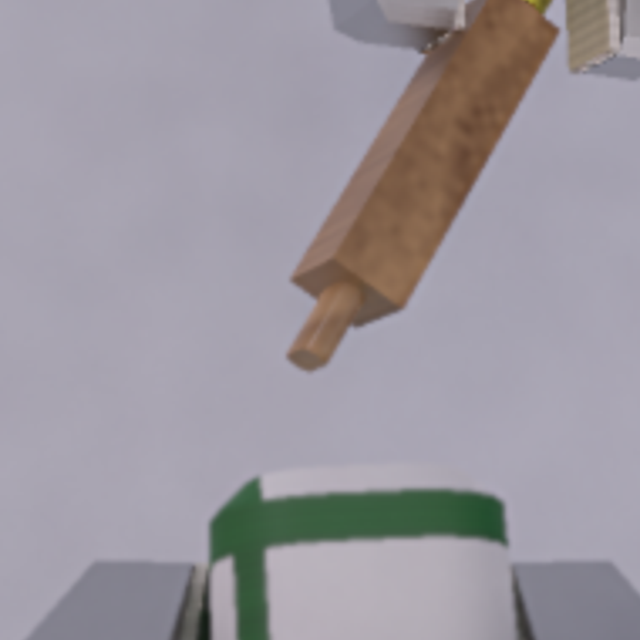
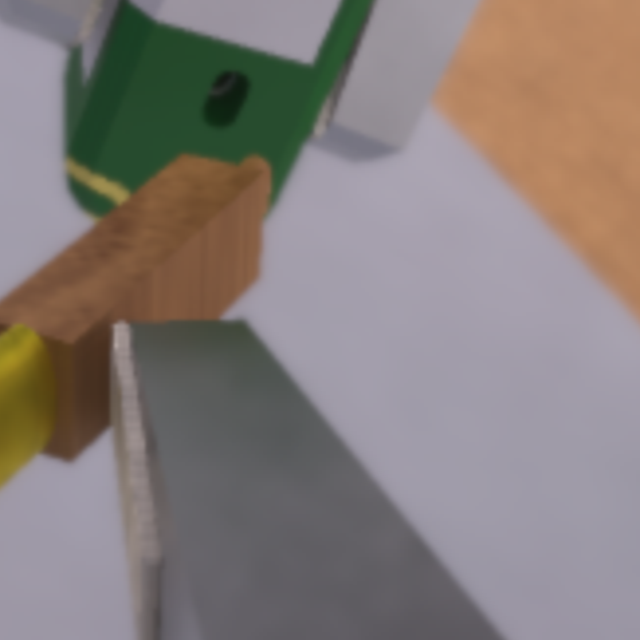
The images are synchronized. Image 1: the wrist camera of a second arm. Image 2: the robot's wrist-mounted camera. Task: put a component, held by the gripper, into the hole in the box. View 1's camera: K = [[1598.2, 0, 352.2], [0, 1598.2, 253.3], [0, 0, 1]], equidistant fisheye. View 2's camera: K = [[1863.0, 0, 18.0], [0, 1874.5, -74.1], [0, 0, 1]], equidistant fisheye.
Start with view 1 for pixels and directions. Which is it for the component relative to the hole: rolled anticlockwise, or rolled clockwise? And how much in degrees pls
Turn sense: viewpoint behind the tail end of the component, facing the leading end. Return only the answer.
Anticlockwise, 22 deg
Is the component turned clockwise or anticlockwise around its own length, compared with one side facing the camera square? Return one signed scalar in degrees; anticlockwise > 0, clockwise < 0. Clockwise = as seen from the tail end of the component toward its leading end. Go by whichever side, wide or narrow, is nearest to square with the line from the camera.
15
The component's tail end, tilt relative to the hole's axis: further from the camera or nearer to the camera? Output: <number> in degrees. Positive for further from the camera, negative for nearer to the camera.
4
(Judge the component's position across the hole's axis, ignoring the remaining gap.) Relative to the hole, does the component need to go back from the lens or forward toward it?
Back from the lens, 1 mm.
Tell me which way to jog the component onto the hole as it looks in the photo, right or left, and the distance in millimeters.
Right, 1 millimeter
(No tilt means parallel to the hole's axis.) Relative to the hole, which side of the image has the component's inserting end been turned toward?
Left
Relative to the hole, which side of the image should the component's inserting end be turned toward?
Right
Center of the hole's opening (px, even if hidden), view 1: (330, 527)
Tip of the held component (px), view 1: (305, 360)
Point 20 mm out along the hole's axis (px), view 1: (313, 260)
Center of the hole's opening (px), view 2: (225, 99)
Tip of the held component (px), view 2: (256, 185)
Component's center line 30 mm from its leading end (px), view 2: (50, 368)
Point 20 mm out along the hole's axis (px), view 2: (250, 252)
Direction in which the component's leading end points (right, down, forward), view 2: [0.52, -0.26, 0.82]
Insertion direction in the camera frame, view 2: [0.01, -0.45, 0.89]
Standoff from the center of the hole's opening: 12 mm
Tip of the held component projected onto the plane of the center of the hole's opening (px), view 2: (240, 97)
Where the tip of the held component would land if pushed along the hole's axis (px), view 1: (315, 526)
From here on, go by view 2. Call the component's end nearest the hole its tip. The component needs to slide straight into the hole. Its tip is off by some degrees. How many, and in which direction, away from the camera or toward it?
16 degrees, away from the camera.
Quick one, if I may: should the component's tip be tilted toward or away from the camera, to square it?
Toward
